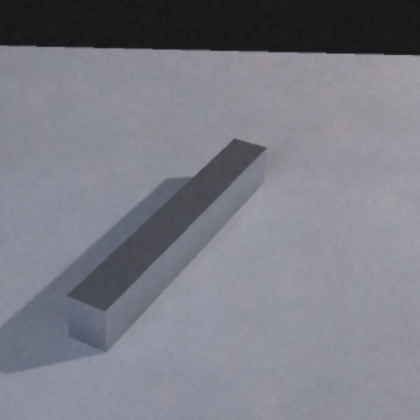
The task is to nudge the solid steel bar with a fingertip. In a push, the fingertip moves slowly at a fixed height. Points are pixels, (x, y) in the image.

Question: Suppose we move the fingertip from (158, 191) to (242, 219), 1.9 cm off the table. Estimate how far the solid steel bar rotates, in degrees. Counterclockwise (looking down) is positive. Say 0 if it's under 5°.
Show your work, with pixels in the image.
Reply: In the image, it goes mostly right.
The center of mass is at (178, 231). Projected to the push's height, it's at (179, 225).
The push's line passes above the center of mass.
Pushing right, above the center of mass, turns it clockwise.
Answer: -28
